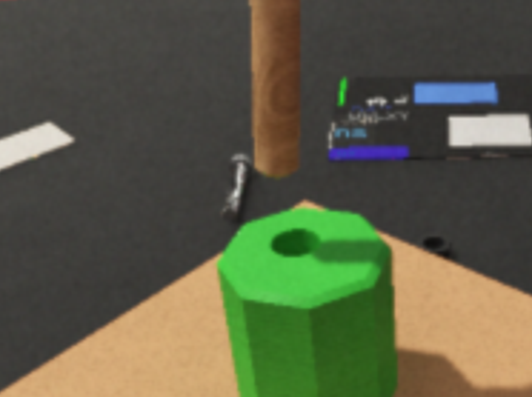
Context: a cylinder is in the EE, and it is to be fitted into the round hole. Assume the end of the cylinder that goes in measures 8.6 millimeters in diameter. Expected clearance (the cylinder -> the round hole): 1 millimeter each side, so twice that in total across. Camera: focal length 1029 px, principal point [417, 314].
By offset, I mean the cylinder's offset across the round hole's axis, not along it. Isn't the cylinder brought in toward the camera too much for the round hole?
Yes
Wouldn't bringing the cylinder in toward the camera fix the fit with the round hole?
No
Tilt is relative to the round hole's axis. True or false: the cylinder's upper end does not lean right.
false
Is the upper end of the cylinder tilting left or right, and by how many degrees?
Right, 6 degrees
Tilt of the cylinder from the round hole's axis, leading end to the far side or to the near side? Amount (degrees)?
Near side, 1 deg
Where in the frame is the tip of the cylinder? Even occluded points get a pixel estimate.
[277, 170]
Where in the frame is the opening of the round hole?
[295, 242]
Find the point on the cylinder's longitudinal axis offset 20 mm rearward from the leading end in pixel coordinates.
[276, 72]
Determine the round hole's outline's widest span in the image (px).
51 px
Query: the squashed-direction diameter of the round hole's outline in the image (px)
28 px
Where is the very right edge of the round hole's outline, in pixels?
[321, 240]
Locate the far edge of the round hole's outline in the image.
[293, 228]
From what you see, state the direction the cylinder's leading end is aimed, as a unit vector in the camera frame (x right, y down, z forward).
[-0.07, 0.81, 0.58]
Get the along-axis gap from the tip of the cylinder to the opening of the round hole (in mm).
18.4 mm
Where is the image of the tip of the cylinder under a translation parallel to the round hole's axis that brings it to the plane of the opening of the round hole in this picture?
[286, 249]
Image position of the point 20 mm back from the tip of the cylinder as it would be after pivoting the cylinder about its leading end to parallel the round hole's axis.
[265, 74]
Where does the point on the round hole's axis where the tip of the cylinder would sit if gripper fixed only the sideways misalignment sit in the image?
[286, 164]
